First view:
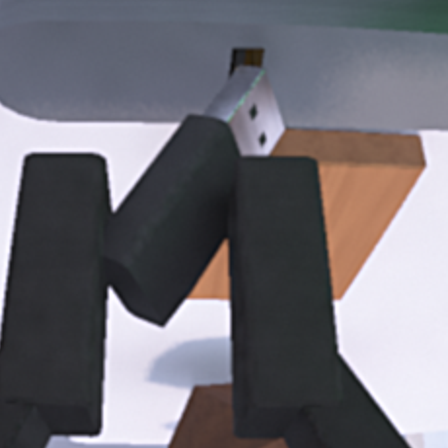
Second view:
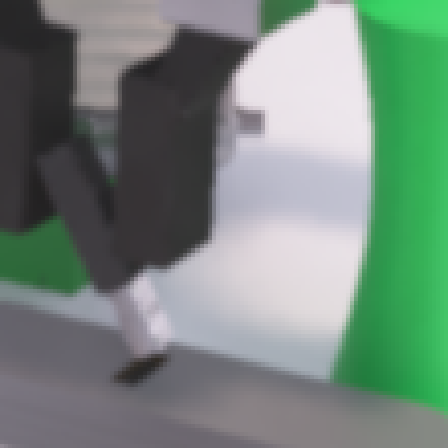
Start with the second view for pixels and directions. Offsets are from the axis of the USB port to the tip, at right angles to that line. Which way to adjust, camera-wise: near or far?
Far.

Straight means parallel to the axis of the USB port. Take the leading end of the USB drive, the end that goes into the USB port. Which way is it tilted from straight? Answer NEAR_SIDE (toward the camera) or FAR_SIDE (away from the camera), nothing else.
NEAR_SIDE

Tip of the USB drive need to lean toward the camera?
No

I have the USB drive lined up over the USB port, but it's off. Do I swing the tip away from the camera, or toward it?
Away from the camera.

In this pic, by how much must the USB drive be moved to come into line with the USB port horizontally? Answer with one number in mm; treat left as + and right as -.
+2.2 mm

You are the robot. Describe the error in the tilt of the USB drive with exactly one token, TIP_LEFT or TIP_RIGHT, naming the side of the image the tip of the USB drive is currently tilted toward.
TIP_RIGHT

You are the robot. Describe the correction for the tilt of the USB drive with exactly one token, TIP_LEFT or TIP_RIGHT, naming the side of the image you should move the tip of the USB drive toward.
TIP_LEFT
